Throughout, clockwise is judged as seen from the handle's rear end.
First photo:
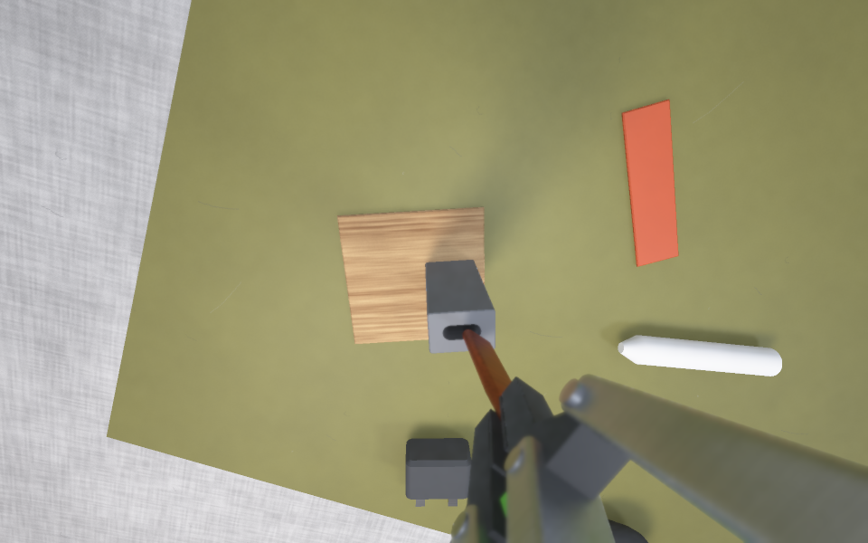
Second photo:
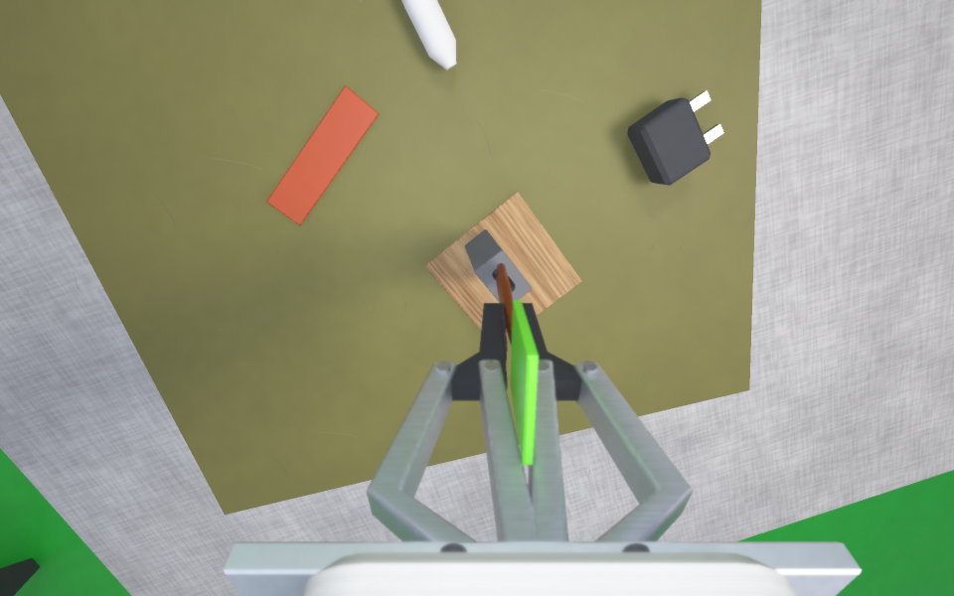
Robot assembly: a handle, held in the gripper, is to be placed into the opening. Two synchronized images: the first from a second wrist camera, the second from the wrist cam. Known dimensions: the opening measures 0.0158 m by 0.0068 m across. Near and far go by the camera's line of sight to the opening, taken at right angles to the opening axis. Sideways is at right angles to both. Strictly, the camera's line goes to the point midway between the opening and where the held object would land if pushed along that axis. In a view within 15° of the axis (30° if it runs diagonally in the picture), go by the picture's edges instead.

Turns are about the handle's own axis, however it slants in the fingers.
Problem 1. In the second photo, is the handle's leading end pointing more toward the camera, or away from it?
Away
